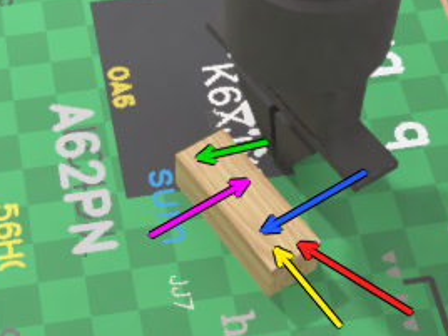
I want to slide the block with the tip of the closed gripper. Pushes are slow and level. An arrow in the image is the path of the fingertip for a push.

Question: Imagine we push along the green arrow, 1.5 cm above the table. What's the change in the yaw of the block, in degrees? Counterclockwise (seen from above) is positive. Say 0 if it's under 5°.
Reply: 31

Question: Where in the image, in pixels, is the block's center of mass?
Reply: (245, 211)

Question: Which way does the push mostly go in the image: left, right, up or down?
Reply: left

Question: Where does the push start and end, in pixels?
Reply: From (265, 142) to (199, 157)
